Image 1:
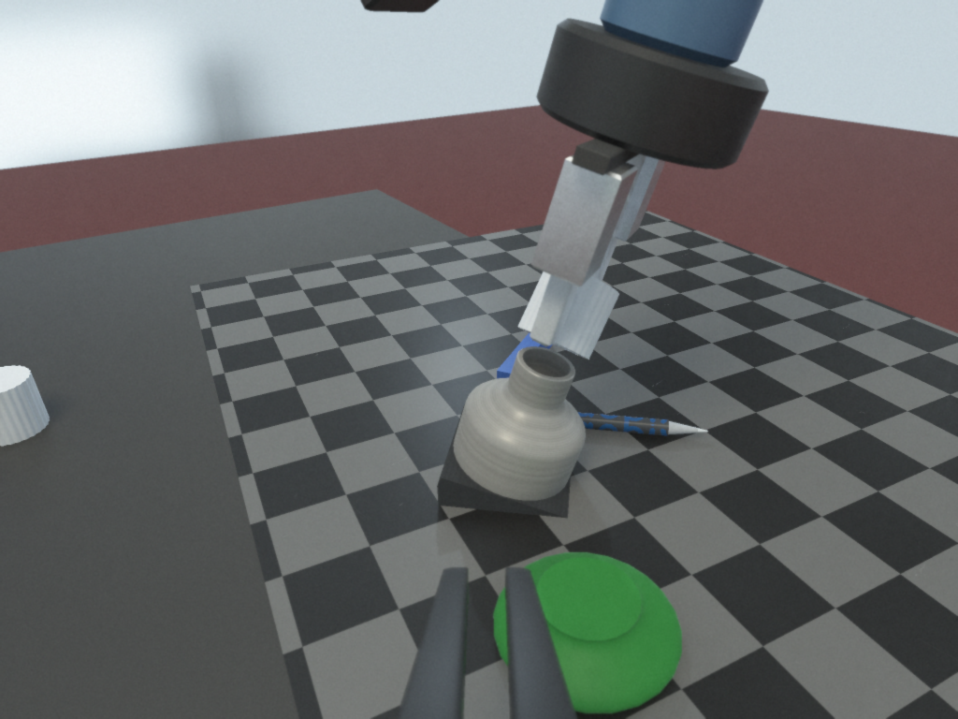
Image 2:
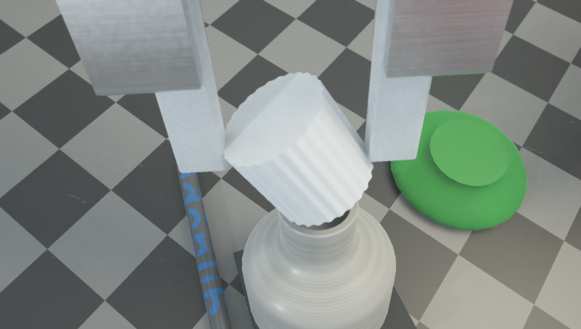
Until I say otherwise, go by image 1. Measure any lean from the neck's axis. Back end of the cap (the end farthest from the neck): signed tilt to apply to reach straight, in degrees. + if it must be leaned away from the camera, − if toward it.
-28.9°
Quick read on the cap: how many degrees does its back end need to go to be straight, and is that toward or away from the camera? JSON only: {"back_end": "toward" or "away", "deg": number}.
{"back_end": "toward", "deg": 28.9}
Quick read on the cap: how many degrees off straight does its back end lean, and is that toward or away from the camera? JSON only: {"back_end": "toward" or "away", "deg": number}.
{"back_end": "away", "deg": 28.9}
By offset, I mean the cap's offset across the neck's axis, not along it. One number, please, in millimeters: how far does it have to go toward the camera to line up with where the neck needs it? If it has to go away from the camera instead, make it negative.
-2.0 mm
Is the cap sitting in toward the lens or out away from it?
in
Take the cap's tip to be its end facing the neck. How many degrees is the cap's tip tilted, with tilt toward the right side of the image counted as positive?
-4.7°
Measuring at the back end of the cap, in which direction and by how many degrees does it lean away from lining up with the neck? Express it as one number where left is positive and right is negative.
-4.7°
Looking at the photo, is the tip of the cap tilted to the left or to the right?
To the left.
